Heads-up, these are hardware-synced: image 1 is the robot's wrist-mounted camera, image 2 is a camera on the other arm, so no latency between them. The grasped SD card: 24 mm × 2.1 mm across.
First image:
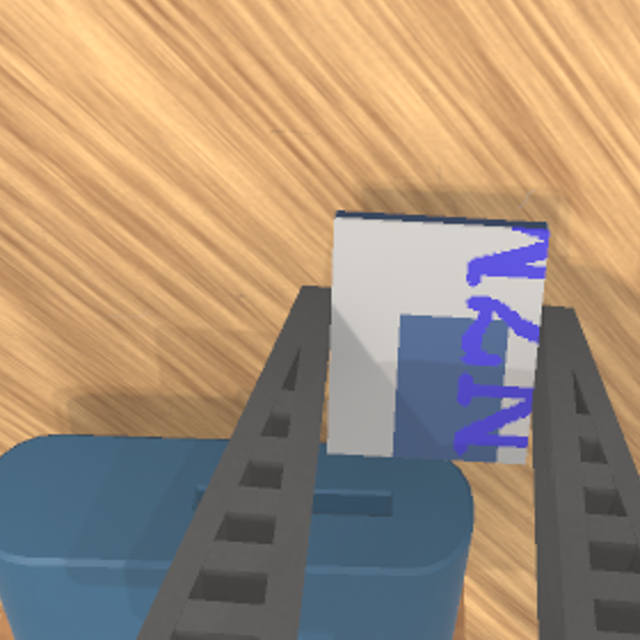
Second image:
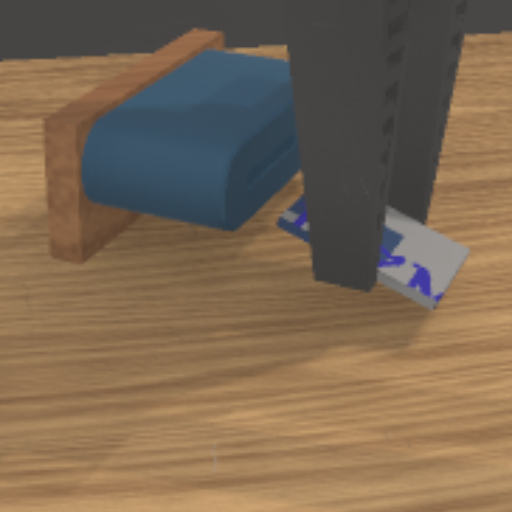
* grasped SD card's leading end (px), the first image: (426, 454)
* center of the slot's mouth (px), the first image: (293, 500)
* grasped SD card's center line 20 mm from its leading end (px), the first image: (435, 312)
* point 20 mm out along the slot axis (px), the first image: (292, 411)
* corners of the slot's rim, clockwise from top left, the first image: (198, 488), (389, 494), (389, 513), (195, 507)
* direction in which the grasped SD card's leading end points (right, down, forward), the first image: [-0.05, 0.93, 0.36]
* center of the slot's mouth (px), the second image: (273, 158)
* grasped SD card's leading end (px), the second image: (301, 197)
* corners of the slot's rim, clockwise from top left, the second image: (248, 174), (296, 132), (296, 144), (248, 187)
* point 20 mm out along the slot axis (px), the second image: (367, 175)
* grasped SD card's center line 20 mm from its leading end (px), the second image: (395, 248)
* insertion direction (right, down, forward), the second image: [-0.92, -0.12, 0.37]
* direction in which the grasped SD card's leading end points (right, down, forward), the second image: [-0.86, -0.44, 0.25]
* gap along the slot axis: 12.6 mm
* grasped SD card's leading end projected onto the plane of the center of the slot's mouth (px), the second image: (239, 186)
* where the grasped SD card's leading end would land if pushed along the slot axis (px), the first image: (419, 507)

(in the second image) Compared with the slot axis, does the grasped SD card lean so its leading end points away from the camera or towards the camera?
towards

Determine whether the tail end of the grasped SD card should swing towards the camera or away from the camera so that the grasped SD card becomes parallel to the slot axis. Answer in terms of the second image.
towards

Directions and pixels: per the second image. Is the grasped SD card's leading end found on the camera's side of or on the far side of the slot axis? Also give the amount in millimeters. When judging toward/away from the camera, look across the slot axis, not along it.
14.9 mm to the camera's side

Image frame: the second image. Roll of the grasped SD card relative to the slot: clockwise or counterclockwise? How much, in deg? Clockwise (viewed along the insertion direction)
3° clockwise

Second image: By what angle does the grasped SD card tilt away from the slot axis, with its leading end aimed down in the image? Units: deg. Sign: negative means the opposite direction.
-18

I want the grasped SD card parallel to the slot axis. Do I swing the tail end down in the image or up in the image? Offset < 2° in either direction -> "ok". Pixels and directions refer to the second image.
up
